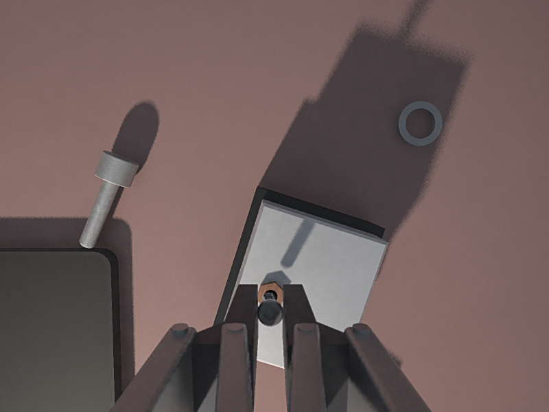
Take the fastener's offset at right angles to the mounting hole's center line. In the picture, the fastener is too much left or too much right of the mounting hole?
Too much left
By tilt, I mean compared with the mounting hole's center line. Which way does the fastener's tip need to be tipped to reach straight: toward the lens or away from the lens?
Toward the lens, by 9°.
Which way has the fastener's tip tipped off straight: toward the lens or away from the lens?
Away from the lens, by 9°.
